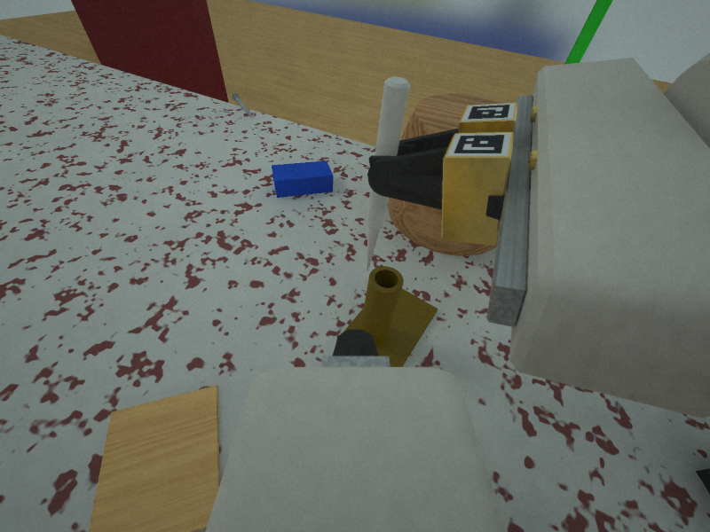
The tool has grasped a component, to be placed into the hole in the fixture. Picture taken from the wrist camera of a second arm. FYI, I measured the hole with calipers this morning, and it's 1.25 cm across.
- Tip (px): (367, 270)
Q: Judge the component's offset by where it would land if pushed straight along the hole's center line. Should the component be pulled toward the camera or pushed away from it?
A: pulled
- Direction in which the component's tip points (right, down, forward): [-0.07, 0.66, 0.74]
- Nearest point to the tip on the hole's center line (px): (386, 276)
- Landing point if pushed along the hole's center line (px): (367, 272)
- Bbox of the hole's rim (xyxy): [374, 269, 398, 288]
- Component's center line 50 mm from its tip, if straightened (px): (380, 190)
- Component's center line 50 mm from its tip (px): (380, 190)
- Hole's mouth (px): (386, 278)
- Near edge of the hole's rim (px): (384, 287)
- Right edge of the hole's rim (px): (398, 280)
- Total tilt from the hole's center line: 0°
